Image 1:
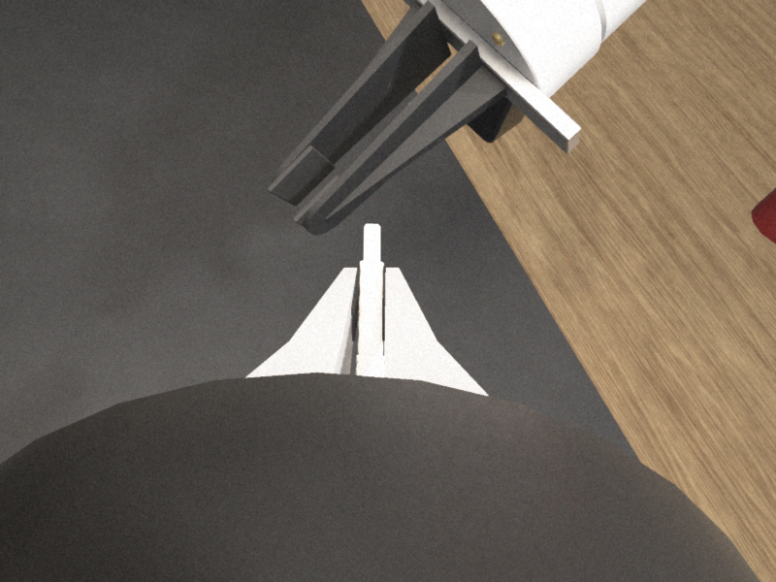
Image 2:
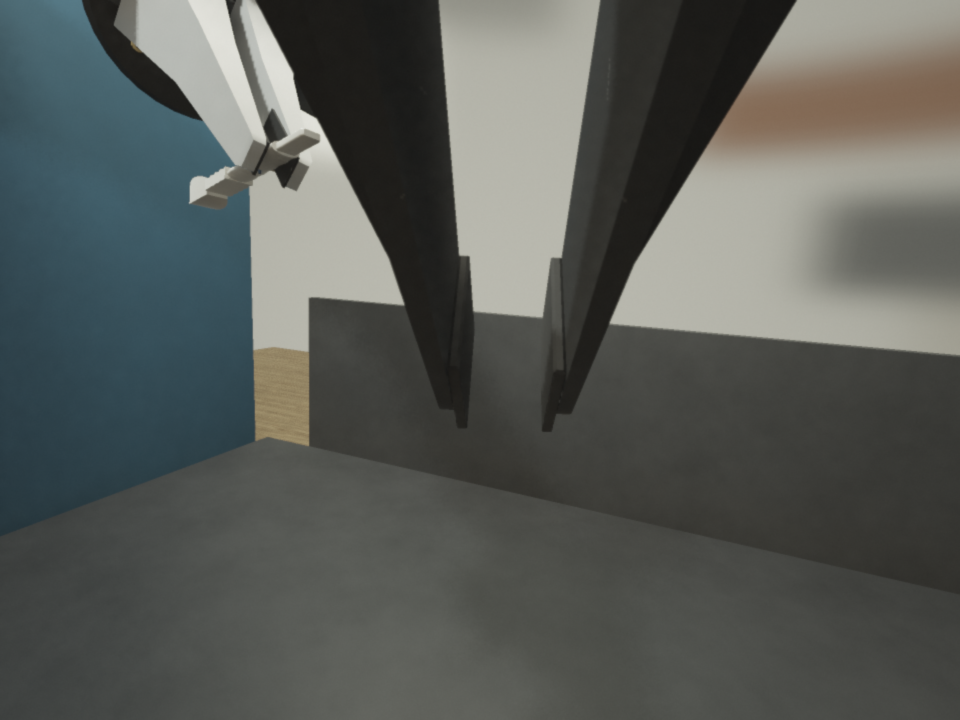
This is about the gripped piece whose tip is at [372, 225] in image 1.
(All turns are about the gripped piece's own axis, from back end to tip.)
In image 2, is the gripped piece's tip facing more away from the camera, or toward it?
Toward
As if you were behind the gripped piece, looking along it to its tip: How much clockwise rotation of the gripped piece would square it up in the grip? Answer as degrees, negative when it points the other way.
-8.2
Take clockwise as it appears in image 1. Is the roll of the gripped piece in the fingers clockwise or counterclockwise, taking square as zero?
Clockwise
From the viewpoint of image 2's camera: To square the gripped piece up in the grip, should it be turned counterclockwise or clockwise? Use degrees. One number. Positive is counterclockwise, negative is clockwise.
-8.2
